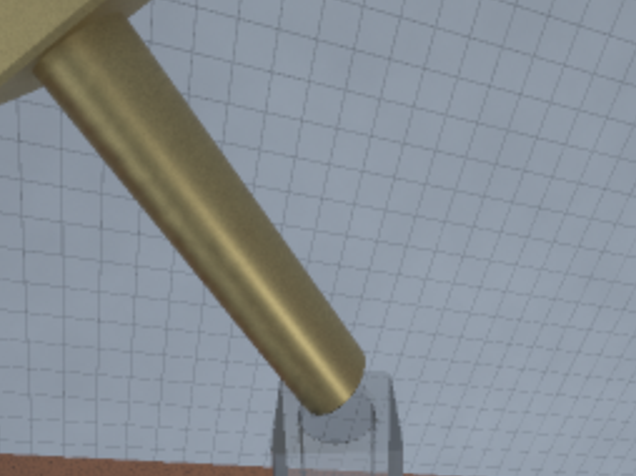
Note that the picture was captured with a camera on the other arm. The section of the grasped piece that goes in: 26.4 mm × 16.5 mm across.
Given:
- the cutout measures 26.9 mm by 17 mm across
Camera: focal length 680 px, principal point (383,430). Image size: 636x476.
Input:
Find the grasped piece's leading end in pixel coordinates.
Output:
(335,379)

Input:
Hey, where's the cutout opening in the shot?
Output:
(336,408)

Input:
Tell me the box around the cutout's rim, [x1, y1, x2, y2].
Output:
[298, 381, 375, 439]

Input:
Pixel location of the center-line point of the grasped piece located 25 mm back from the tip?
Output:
(266,289)

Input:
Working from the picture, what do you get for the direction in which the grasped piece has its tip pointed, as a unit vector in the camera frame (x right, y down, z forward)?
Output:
[0.52, 0.69, 0.50]

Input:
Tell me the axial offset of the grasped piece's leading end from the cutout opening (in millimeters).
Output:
5.6

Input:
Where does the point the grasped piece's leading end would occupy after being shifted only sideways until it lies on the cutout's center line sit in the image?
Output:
(336,385)

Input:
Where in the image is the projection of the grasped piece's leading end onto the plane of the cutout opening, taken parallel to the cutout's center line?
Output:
(335,402)

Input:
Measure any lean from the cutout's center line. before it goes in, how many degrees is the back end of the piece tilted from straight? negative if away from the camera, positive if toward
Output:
+3°

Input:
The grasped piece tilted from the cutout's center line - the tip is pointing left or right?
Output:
Right

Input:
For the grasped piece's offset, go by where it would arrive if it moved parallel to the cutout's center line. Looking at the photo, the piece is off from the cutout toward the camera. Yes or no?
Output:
No

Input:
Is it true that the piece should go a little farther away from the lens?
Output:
No

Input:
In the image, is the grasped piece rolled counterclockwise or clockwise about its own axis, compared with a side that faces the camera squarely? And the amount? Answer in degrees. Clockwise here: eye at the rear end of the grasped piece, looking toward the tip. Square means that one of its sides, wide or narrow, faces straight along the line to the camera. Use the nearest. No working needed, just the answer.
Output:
19° clockwise
